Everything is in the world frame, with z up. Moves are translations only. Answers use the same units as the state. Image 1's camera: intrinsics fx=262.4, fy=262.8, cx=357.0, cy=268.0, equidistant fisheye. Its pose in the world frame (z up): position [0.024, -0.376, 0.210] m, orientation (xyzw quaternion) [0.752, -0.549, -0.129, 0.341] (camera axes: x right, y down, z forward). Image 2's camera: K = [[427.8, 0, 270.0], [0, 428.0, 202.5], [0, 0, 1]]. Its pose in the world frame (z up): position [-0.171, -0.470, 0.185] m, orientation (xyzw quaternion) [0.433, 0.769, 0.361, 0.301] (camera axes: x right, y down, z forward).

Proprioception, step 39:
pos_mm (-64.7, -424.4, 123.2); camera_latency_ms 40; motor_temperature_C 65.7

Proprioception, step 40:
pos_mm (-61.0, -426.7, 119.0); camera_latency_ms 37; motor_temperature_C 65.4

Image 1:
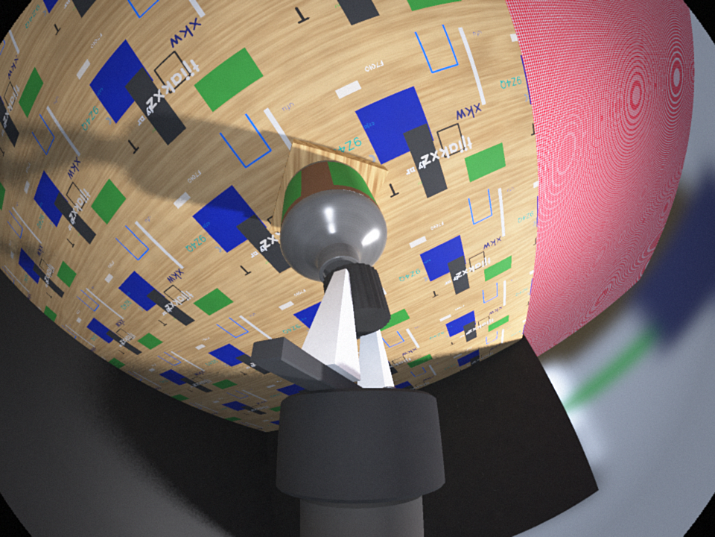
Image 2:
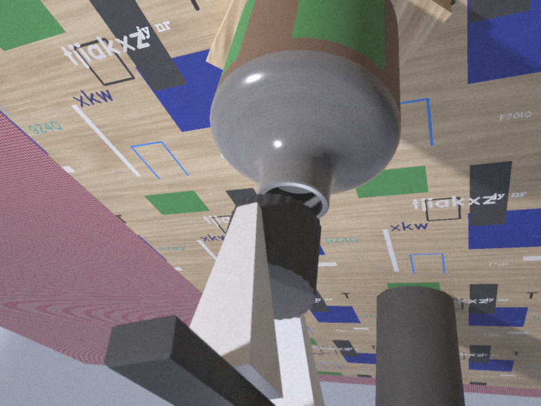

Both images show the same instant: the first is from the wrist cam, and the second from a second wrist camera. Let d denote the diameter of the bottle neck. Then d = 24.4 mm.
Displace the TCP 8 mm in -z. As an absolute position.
(-61.0, -426.7, 111.0)
